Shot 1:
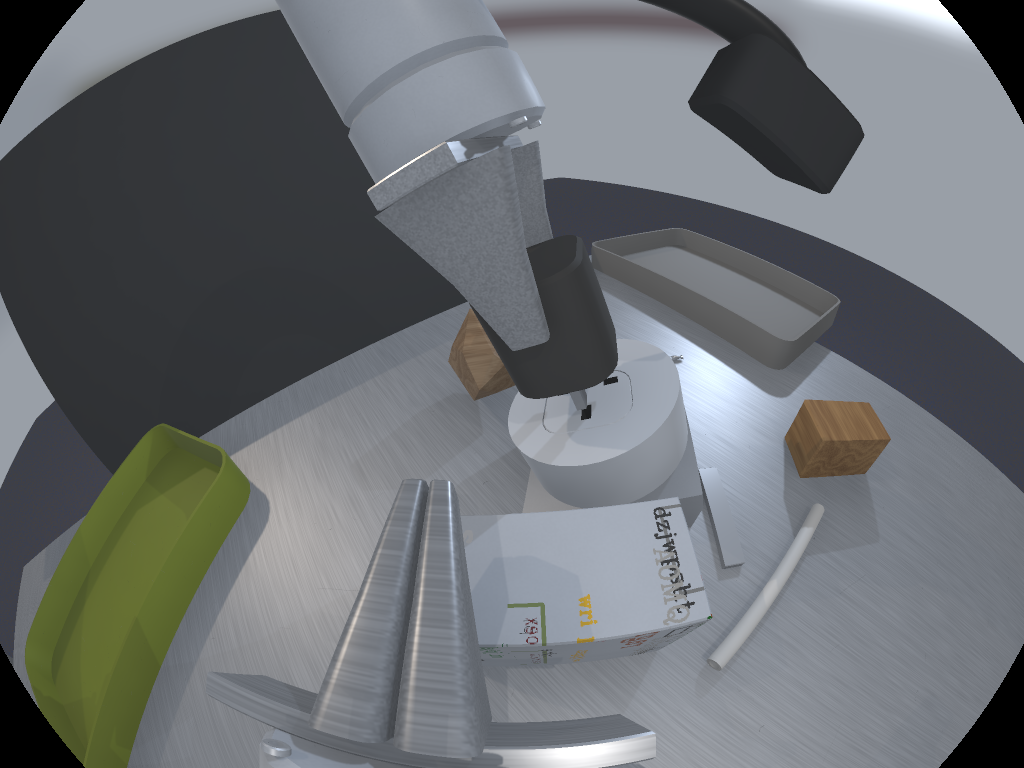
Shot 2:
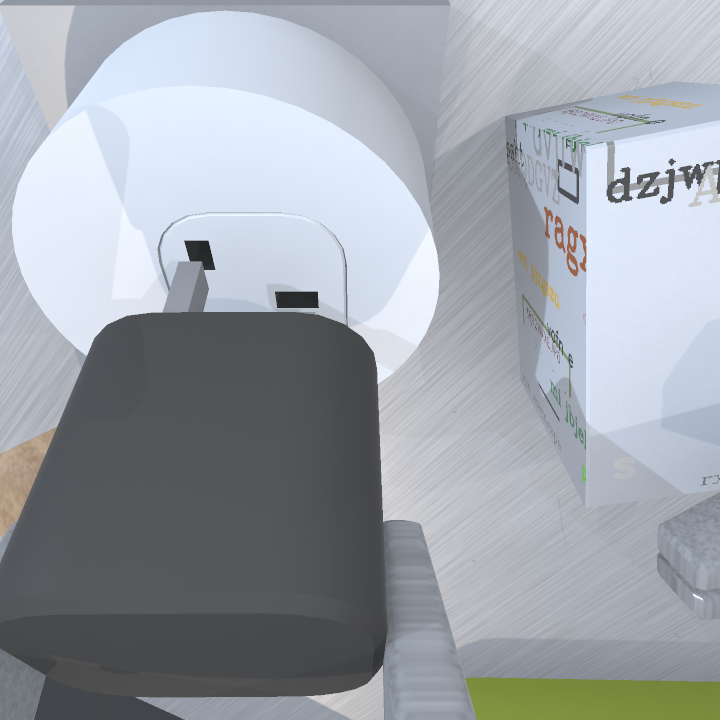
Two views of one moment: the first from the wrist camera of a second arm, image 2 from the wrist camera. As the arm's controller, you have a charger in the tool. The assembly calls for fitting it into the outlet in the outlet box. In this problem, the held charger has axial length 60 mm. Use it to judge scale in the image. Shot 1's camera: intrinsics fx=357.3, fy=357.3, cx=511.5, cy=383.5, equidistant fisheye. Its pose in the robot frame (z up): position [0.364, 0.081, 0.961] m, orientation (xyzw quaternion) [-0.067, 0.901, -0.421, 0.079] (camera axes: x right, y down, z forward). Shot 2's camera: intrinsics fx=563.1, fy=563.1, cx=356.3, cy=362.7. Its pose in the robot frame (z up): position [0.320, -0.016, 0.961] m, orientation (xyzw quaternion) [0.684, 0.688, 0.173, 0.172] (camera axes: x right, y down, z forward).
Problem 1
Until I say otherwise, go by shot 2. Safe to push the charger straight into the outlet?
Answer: Yes. It's lined up and straight, so slide it straight in.
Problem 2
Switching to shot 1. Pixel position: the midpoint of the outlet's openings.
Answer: (586, 400)
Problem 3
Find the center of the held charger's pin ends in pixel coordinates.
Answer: (583, 391)
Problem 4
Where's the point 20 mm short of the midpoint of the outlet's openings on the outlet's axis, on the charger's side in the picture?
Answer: (571, 364)
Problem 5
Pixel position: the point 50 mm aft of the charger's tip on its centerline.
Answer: (537, 289)
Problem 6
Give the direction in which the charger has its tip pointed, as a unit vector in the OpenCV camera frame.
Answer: [0.42, 0.73, 0.53]
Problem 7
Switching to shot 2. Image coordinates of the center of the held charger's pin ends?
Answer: (256, 318)
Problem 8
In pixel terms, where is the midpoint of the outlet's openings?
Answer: (259, 300)
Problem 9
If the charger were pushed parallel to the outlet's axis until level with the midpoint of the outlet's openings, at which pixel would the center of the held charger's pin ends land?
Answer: (259, 300)
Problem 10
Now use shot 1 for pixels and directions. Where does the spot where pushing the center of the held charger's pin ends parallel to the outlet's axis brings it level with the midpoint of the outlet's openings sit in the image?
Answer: (586, 400)
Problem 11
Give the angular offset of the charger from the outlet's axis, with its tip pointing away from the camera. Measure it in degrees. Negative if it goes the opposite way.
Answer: 0
